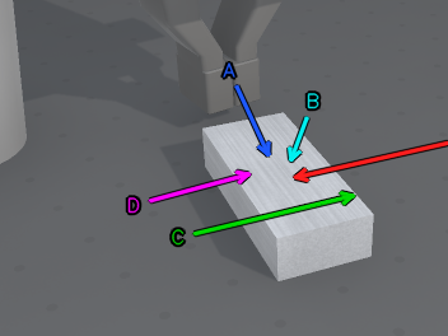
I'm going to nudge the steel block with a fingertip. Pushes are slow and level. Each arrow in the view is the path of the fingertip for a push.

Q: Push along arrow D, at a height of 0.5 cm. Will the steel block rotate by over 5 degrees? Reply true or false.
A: true
